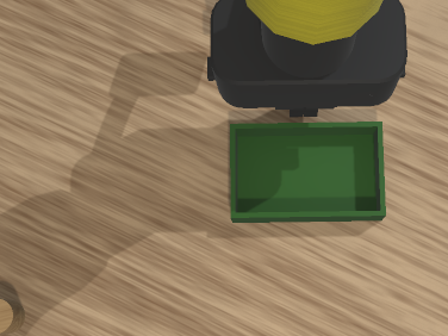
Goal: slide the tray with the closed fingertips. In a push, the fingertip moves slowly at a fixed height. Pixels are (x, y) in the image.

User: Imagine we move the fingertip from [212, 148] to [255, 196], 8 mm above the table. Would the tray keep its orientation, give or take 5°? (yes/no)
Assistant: no
